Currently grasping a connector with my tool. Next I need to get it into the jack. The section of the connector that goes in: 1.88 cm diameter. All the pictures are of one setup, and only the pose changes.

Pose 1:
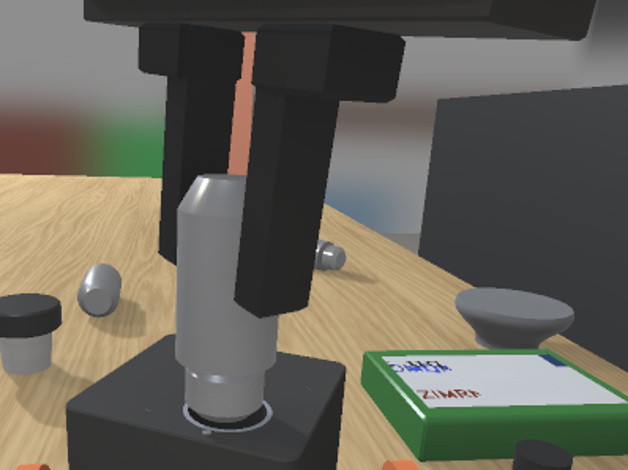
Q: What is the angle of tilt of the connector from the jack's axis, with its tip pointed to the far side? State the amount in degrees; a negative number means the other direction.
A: 0
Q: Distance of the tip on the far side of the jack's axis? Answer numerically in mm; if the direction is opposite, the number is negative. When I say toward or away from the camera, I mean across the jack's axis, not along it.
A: -2.5
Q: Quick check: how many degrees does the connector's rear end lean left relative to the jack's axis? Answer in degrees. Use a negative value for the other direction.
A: 0
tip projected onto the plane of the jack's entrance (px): (223, 414)

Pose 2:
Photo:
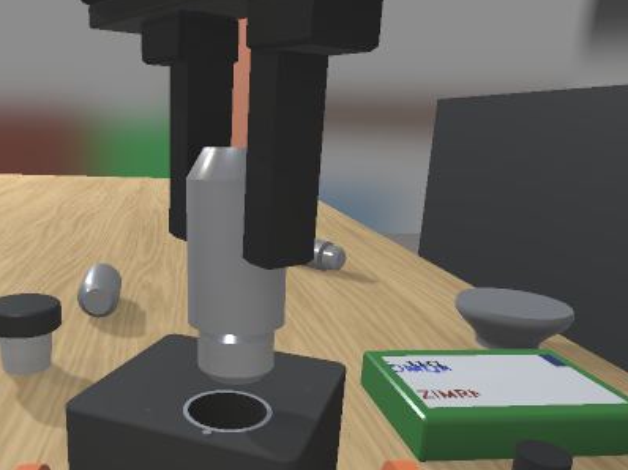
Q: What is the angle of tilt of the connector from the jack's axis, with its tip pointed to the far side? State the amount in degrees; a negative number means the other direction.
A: -3
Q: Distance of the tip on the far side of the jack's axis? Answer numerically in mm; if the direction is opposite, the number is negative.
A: 4.9
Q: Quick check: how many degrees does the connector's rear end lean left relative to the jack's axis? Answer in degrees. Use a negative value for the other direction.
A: 2
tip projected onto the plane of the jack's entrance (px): (234, 401)

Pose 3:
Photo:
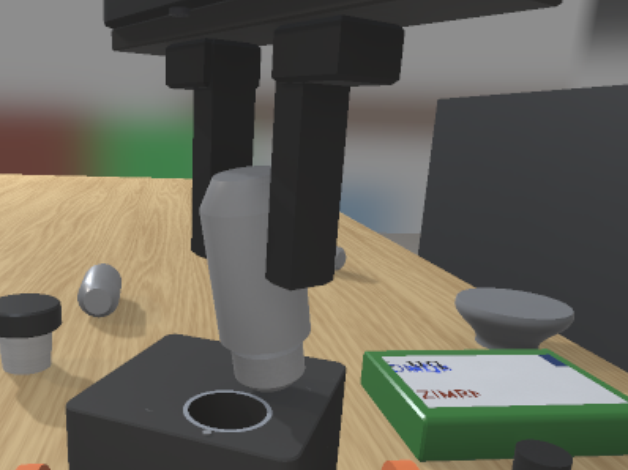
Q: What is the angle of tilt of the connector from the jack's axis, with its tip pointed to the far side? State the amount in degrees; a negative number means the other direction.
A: 7
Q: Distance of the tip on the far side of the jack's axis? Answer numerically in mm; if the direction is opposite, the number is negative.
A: 14.3
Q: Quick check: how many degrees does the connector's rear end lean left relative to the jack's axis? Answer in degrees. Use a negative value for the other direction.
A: 9
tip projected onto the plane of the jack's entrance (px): (270, 387)

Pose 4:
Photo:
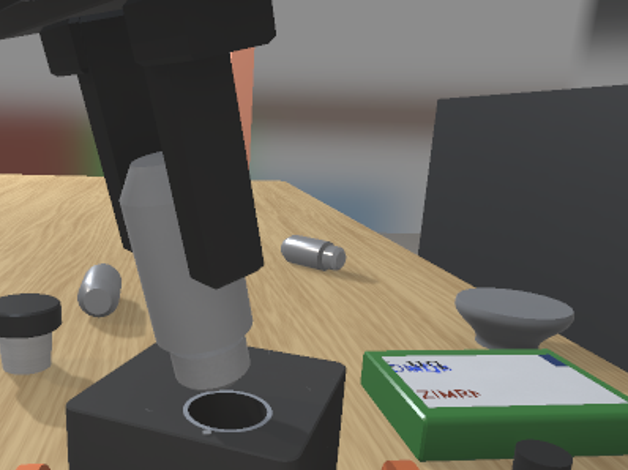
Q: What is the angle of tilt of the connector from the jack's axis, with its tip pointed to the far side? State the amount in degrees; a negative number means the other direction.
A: 8
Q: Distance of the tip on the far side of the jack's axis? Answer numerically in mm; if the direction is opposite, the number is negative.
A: 3.6
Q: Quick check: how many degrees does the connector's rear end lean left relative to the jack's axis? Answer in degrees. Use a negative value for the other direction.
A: 12
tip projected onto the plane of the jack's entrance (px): (214, 402)

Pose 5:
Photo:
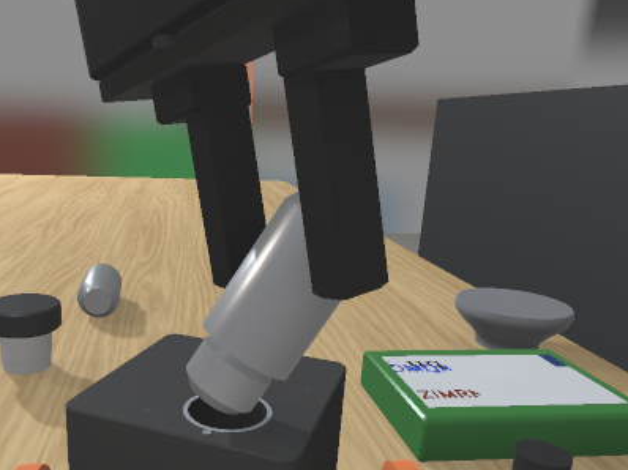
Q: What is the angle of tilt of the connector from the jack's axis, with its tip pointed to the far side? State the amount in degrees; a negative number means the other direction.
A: -5
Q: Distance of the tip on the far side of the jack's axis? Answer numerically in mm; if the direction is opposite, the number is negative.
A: -2.7
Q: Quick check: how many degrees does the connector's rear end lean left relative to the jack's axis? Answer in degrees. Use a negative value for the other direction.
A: -31
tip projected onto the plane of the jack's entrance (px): (212, 414)

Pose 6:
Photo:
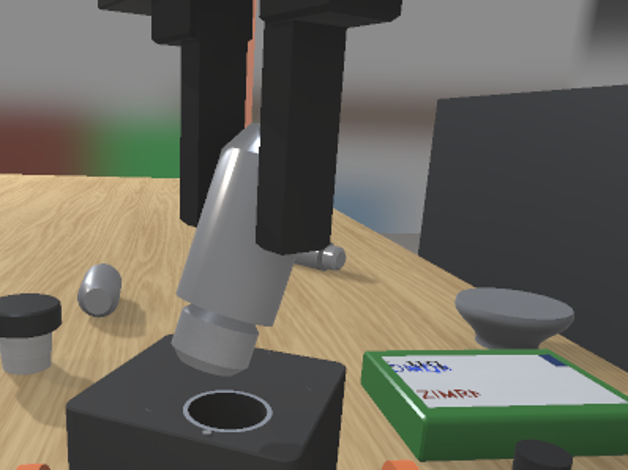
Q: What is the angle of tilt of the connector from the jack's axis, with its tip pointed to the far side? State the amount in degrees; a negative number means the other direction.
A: -11
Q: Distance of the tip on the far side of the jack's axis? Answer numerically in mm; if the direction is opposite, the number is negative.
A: -3.8
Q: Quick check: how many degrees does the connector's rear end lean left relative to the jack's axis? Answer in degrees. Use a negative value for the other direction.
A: -16
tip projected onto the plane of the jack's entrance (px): (204, 416)

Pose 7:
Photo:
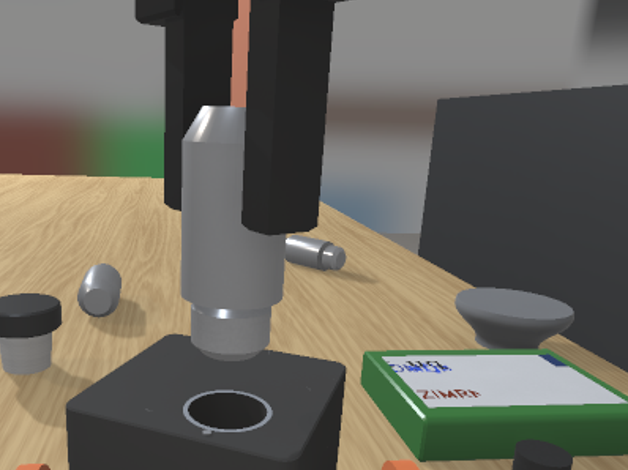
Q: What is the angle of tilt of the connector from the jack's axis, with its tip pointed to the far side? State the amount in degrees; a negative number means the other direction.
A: 0
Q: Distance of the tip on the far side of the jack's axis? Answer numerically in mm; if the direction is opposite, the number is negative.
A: 0.0
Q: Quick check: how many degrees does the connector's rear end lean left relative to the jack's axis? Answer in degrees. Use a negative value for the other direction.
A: 0
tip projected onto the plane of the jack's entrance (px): (227, 409)

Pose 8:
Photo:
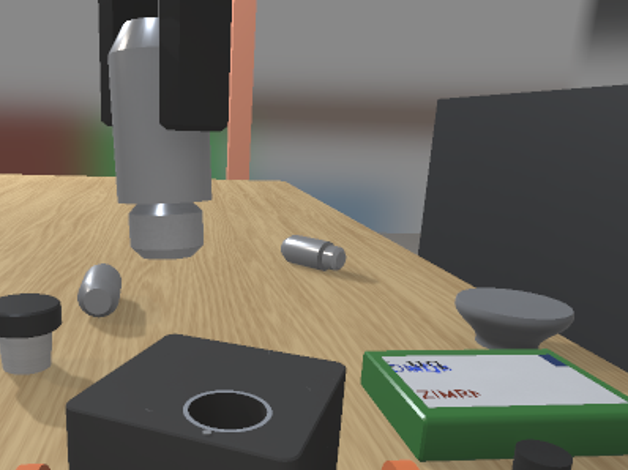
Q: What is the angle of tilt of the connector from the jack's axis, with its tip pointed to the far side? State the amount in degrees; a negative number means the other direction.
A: -4
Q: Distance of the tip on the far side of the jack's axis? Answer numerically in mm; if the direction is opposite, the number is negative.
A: 17.8
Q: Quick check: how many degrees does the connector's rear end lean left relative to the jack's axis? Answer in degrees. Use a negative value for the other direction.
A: 3
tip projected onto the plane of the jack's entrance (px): (167, 378)
